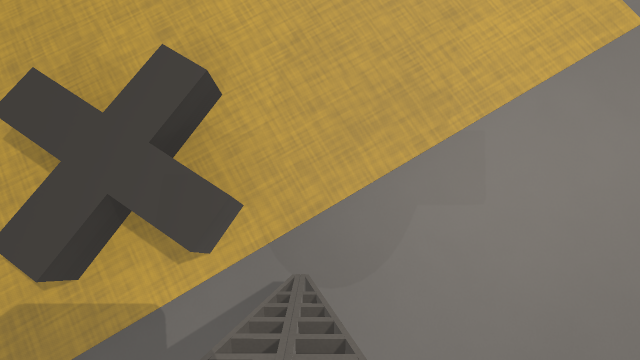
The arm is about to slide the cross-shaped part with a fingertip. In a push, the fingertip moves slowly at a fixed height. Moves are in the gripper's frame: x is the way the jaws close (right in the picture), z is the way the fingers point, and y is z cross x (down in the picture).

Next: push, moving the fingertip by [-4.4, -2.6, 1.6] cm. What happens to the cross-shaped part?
It slides along with almost no turn.
